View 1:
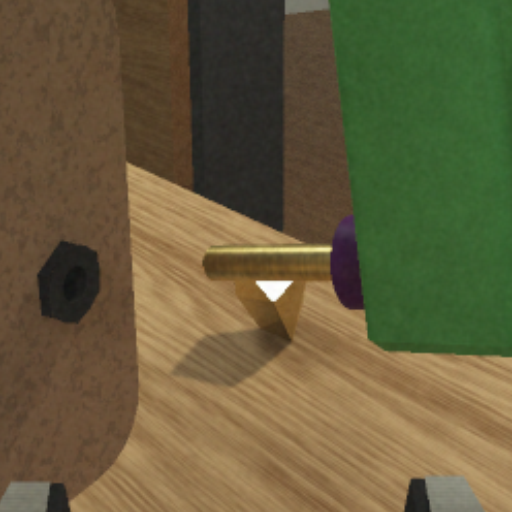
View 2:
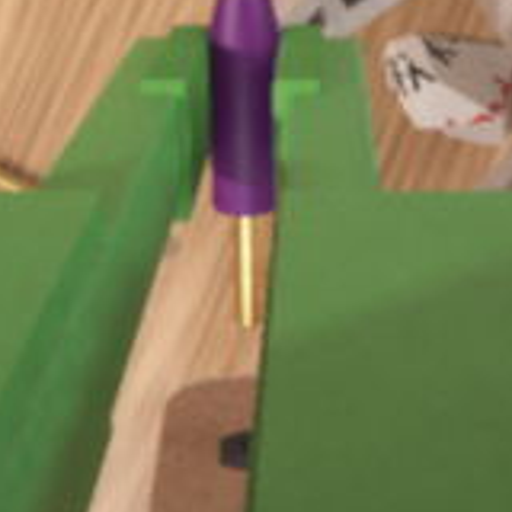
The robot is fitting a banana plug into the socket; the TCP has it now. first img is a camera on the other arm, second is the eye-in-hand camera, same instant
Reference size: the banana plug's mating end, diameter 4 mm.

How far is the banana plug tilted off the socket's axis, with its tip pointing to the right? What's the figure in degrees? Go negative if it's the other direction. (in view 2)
-0.6

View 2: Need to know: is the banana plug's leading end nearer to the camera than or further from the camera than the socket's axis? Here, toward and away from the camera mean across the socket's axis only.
Nearer

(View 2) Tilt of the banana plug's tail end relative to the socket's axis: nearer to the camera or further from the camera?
Nearer
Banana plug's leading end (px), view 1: [209, 263]
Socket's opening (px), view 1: [75, 284]
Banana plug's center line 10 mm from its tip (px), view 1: [286, 262]
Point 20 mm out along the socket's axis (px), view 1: [211, 317]
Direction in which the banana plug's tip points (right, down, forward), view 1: [-0.83, -0.01, 0.55]
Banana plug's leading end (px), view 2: [248, 322]
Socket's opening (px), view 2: [252, 444]
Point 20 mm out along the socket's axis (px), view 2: [248, 306]
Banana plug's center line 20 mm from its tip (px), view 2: [246, 188]
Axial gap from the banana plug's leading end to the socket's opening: 20 mm
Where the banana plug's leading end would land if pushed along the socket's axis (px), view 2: [252, 465]
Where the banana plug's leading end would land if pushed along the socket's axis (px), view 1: [71, 233]

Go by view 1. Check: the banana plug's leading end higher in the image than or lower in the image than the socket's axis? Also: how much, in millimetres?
Higher, 6 mm
